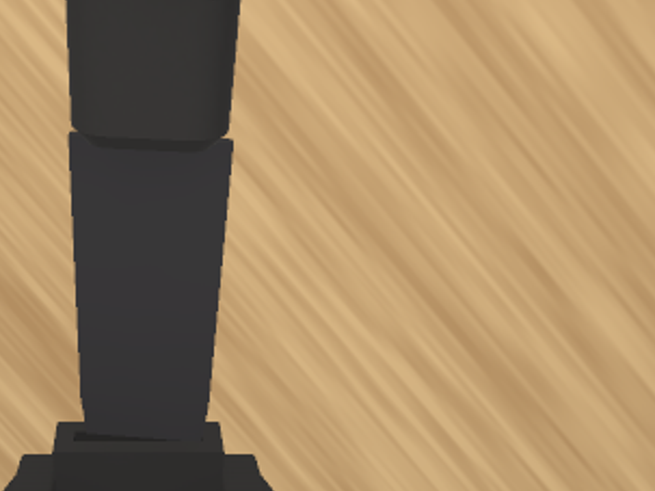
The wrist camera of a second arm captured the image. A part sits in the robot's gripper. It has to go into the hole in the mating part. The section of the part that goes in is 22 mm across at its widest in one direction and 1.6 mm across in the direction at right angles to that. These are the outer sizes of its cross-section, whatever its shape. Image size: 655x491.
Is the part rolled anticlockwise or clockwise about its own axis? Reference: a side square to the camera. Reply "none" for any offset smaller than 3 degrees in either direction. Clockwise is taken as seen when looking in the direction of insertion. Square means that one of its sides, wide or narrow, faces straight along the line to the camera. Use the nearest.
Clockwise
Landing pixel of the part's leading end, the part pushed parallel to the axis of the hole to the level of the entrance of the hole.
x=143, y=447
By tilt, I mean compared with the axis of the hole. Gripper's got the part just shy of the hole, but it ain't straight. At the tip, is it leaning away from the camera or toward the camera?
Away
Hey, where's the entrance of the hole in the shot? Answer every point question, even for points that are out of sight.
x=138, y=436
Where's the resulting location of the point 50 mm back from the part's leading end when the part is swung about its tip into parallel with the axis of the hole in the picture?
x=145, y=129
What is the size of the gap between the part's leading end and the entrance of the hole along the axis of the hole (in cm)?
0.2 cm
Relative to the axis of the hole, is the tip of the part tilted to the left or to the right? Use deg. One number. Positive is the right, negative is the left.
-1
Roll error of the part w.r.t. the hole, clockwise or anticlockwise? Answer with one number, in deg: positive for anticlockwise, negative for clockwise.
-6
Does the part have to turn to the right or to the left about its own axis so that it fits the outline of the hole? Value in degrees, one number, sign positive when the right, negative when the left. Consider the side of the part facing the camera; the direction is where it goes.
6
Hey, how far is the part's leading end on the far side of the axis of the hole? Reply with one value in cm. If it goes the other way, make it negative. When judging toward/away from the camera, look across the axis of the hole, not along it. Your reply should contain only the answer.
-0.4
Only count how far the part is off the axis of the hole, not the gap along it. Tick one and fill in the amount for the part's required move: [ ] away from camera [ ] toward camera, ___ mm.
Away from camera, 4 mm
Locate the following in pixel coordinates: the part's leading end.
x=143, y=436
